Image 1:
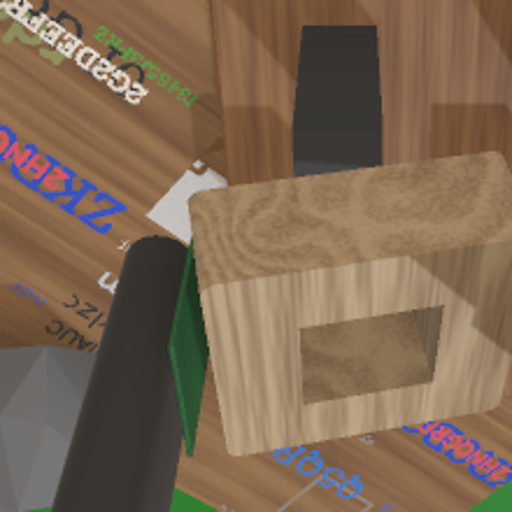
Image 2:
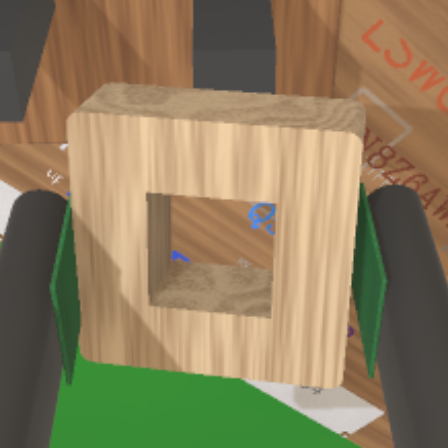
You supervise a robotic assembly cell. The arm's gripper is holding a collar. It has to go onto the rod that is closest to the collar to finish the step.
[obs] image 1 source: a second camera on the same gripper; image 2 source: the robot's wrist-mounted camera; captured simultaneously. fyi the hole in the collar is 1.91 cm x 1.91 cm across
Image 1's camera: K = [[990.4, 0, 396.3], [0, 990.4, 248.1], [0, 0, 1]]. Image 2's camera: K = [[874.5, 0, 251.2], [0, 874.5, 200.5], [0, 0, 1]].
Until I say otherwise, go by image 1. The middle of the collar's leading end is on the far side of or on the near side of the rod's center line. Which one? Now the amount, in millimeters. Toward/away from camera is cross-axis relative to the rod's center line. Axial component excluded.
near side, 3.4 mm
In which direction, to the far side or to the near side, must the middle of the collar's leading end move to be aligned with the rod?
far side
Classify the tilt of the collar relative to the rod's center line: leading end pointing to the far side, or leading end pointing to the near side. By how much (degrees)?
near side, 16 degrees
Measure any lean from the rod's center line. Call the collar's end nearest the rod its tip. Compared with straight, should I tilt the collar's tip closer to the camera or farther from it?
Farther from the camera.
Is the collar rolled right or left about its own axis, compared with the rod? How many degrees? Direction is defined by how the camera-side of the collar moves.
0 degrees
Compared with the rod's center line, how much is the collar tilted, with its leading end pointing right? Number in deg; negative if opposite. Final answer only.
-11
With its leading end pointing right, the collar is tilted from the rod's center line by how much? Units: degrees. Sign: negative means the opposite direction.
-11
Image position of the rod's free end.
(338, 172)
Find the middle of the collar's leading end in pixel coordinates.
(348, 269)
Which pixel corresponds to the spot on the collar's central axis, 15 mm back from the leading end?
(370, 353)
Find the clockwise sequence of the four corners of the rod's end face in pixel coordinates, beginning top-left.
(291, 133), (383, 132), (383, 209), (296, 210)
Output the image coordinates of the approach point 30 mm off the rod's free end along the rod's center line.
(336, 272)
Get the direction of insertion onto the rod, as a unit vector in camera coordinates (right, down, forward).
[-0.04, -0.57, 0.82]
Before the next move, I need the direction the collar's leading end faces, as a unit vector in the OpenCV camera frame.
[-0.23, -0.76, 0.61]
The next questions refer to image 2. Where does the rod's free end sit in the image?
(234, 85)
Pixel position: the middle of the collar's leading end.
(228, 214)
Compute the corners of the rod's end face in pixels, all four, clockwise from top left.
(192, 50), (276, 49), (274, 119), (194, 120)
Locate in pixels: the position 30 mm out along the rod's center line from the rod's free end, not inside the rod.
(238, 183)
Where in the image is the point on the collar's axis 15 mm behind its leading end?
(210, 255)
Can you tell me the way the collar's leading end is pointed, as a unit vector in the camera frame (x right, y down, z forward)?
[0.15, -0.39, 0.91]
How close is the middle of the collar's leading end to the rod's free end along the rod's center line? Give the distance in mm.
33.9 mm
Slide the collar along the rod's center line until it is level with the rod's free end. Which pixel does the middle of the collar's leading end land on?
(225, 100)
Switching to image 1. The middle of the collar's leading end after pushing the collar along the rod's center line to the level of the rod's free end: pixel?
(348, 155)
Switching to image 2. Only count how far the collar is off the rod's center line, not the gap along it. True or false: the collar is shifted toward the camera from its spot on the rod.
False
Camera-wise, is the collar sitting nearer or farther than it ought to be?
farther
